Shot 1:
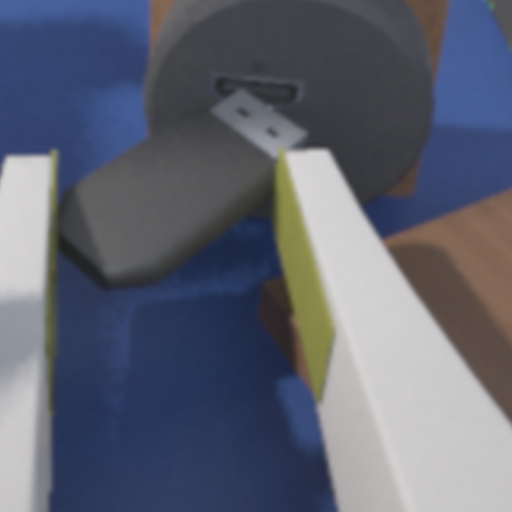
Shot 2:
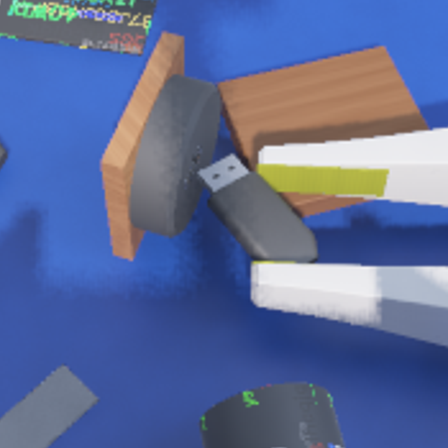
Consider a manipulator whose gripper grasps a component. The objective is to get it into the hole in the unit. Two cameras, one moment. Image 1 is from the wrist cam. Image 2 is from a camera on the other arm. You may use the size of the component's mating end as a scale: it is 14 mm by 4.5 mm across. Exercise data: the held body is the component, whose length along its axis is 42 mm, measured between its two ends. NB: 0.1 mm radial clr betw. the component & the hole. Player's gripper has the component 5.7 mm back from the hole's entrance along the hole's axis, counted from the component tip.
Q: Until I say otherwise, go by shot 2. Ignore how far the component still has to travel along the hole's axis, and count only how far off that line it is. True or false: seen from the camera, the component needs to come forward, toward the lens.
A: True

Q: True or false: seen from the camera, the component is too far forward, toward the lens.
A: False

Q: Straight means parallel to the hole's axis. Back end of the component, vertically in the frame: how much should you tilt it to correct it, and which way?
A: 31.0°, up

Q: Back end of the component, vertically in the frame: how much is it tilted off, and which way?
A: 31.0°, down

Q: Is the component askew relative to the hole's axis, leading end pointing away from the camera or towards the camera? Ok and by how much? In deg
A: Away, 16.8°

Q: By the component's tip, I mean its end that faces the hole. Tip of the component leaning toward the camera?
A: No

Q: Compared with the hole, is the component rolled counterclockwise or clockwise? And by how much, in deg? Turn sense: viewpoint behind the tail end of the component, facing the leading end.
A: Clockwise, 7.6°
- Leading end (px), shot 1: (272, 119)
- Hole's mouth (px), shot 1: (255, 92)
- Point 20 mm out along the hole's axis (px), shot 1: (242, 164)
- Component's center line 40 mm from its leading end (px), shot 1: (90, 250)
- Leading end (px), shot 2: (213, 166)
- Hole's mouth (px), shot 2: (192, 168)
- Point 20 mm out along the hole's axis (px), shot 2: (255, 185)
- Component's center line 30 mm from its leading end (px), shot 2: (275, 237)
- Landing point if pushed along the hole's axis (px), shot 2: (196, 162)
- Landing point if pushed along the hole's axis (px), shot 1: (275, 100)

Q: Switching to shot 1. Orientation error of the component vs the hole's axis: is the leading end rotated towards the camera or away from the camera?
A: Towards
